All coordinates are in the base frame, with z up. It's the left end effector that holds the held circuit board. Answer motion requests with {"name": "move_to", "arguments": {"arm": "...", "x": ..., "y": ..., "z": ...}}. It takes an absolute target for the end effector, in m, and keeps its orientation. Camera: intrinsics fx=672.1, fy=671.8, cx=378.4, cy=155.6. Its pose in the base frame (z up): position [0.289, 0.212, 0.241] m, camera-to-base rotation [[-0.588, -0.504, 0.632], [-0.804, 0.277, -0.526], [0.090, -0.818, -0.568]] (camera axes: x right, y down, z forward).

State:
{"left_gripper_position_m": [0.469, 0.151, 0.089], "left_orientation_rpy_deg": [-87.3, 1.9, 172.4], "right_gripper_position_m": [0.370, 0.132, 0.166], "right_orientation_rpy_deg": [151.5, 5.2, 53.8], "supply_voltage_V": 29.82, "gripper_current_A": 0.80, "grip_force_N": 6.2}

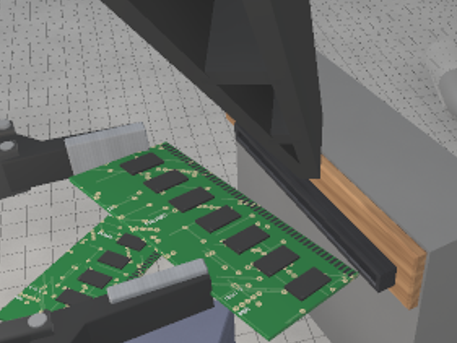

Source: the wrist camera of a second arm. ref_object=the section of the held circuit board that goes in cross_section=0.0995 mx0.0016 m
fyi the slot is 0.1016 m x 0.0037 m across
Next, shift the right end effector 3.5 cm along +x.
{"name": "move_to", "arguments": {"arm": "right", "x": 0.405, "y": 0.132, "z": 0.166}}
